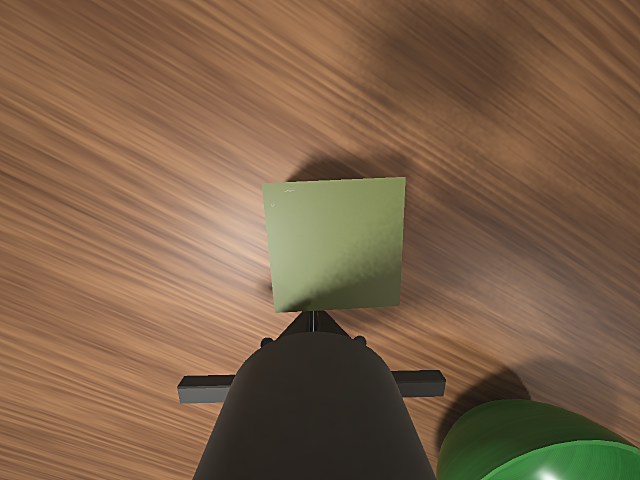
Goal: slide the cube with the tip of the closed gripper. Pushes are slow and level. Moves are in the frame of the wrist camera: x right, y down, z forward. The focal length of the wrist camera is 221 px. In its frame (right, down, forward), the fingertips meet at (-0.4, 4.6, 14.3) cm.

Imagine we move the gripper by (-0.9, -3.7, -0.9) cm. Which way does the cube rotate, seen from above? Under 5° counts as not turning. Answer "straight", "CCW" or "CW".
CW

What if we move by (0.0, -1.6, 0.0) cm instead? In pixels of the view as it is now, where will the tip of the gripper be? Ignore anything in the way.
(313, 286)

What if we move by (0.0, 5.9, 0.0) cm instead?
(313, 402)
